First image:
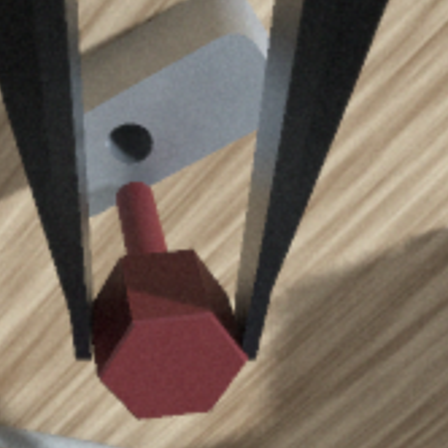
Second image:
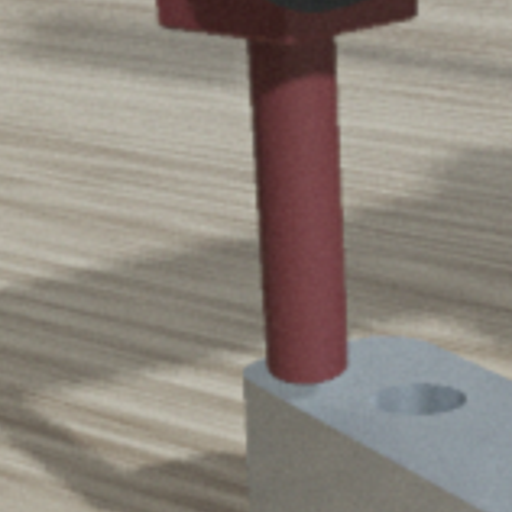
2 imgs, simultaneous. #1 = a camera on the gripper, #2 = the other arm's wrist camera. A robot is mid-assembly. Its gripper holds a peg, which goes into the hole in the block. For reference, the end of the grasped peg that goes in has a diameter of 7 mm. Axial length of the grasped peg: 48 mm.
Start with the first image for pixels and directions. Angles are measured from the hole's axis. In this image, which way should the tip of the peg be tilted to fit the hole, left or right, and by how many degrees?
Right, 7 degrees

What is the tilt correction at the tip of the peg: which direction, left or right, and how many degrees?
Right, 7°

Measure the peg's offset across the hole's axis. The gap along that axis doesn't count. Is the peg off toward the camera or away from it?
away

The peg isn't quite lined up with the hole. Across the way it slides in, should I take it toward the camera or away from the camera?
toward

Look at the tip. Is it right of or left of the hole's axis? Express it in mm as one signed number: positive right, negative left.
1

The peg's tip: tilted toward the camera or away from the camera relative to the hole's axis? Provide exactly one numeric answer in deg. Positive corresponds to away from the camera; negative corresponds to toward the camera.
0
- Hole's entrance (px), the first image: (130, 143)
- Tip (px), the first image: (134, 196)
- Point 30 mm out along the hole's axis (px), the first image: (129, 235)
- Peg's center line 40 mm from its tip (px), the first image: (165, 335)
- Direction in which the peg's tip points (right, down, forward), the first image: [-0.12, -0.64, 0.75]
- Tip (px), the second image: (307, 368)
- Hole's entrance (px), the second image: (418, 399)
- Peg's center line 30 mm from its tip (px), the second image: (290, 22)
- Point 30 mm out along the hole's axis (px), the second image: (413, 49)
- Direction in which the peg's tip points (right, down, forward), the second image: [0.03, 0.87, 0.50]
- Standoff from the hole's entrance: 3 mm
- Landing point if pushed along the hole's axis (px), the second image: (309, 403)
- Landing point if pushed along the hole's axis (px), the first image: (134, 188)
